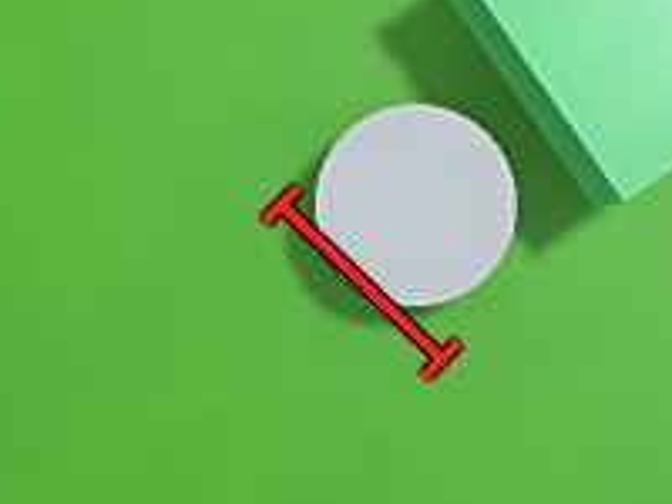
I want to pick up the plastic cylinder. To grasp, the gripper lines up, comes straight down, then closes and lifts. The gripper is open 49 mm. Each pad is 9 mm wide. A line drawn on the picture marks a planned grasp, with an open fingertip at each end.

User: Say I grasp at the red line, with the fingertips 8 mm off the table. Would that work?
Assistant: No
